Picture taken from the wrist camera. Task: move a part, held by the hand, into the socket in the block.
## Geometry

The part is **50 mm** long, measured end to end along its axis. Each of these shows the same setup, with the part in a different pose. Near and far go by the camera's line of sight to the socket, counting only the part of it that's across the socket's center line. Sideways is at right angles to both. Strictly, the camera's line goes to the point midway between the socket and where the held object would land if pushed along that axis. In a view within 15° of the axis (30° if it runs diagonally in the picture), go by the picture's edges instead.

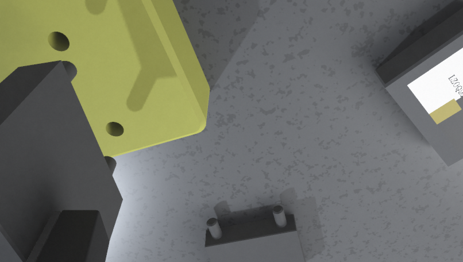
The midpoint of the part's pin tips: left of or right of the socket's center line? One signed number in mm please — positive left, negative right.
-5
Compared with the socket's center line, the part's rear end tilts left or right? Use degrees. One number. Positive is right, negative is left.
0
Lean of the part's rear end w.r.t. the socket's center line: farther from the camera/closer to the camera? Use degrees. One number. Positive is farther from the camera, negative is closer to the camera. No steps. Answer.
-2
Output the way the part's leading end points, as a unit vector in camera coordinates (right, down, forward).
[-0.04, -0.54, 0.84]
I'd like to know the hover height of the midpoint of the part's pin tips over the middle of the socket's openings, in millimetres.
10 mm

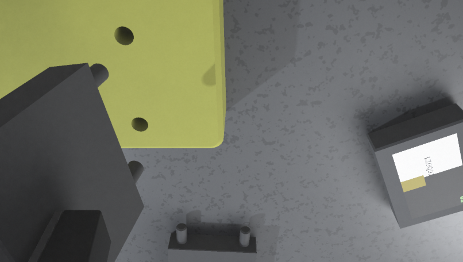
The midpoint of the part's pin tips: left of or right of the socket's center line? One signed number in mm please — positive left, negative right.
-2
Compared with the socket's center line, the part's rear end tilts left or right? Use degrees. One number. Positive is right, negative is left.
-8
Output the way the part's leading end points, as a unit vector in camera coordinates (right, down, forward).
[0.15, -0.51, 0.85]
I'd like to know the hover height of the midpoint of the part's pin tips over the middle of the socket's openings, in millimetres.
18 mm

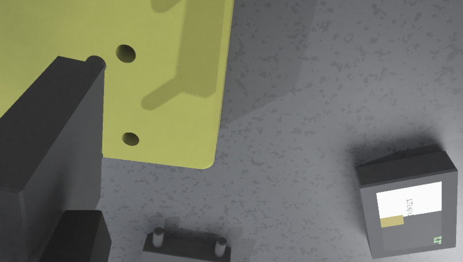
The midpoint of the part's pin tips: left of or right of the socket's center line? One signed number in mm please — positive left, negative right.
6
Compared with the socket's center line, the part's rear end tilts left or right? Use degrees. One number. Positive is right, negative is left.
2
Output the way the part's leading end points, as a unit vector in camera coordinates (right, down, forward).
[0.00, -0.58, 0.81]
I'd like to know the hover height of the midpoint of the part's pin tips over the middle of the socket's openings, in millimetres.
11 mm

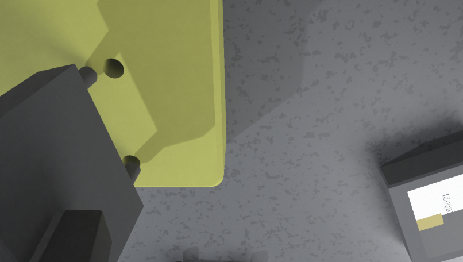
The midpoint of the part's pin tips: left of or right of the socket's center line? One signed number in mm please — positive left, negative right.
2
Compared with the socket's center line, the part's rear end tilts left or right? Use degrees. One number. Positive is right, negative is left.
-5
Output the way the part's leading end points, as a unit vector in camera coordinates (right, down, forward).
[0.10, -0.50, 0.86]
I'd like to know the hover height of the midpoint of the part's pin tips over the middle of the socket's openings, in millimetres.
2 mm

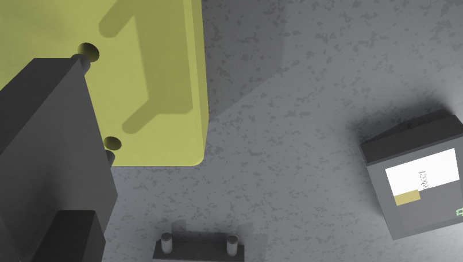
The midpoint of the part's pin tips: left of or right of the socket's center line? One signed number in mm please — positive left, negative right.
0
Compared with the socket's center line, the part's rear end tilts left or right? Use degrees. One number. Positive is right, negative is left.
0
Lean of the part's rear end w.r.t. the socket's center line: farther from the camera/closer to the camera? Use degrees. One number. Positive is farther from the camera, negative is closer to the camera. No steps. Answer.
0
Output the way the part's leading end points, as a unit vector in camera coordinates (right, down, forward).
[0.00, -0.58, 0.81]
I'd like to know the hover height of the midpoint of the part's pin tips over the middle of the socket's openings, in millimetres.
5 mm

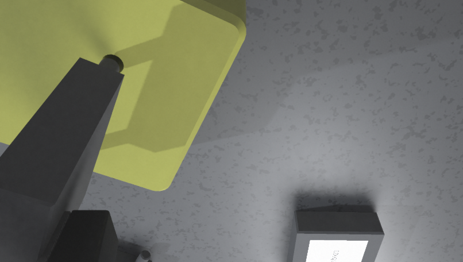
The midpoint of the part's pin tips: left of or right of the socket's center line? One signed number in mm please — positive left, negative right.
0
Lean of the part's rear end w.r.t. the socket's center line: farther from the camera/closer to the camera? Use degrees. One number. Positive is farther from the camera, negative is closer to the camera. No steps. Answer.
0
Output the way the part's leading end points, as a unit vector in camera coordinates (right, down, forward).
[0.00, -0.59, 0.81]
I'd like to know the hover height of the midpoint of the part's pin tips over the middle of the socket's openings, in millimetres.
1 mm

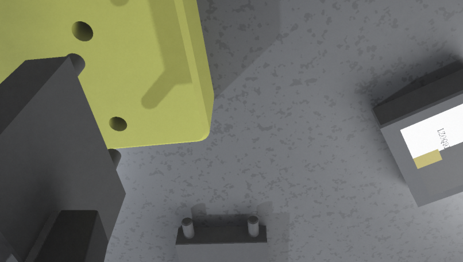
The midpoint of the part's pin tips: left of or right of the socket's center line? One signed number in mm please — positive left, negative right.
-3
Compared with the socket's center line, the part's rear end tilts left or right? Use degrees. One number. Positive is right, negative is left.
0
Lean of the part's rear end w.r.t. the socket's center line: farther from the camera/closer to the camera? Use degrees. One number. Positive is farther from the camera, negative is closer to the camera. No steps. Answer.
0
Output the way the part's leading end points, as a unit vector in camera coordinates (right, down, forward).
[0.01, -0.59, 0.81]
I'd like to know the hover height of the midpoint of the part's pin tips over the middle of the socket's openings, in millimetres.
10 mm

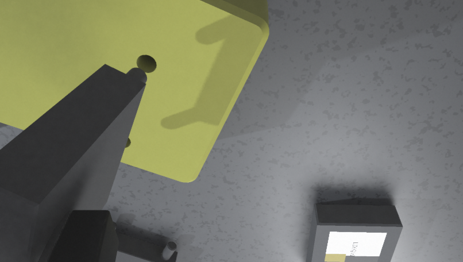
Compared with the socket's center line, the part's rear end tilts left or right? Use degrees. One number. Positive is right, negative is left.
-9
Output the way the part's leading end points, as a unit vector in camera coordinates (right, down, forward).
[0.18, -0.53, 0.83]
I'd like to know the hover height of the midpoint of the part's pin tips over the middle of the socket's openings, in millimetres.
10 mm
